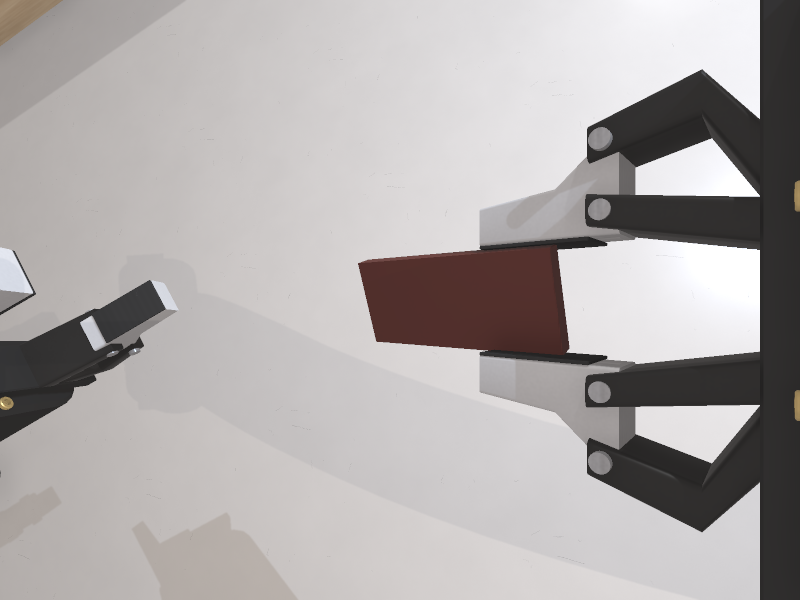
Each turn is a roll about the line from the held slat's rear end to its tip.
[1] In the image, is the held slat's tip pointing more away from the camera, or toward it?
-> Away
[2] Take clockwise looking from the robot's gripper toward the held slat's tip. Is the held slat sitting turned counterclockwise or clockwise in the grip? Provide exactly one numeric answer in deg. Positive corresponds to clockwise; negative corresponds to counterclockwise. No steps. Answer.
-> -18
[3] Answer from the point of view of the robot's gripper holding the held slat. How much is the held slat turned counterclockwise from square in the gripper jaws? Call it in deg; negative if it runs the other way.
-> 18
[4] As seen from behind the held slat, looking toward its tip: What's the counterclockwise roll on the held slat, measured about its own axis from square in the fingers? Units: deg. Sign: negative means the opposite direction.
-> 18
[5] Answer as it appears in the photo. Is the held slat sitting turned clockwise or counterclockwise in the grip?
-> Counterclockwise
